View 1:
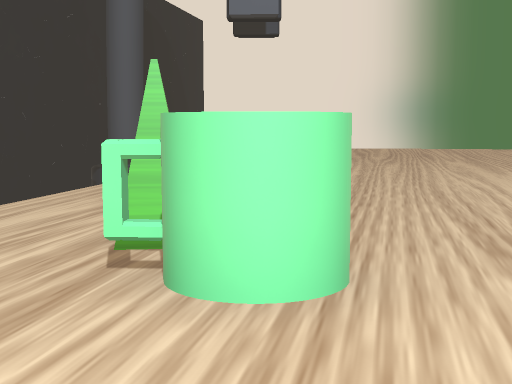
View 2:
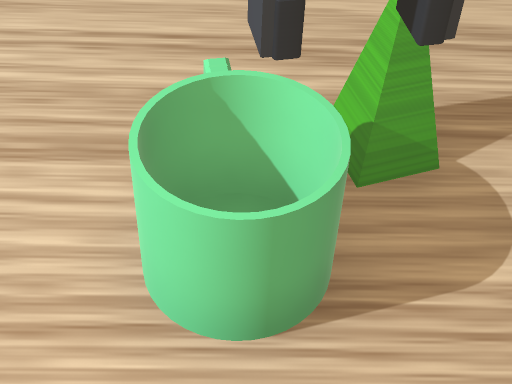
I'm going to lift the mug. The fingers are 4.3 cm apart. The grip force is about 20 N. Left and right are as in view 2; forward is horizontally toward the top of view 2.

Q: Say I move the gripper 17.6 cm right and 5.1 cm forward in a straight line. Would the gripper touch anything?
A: No
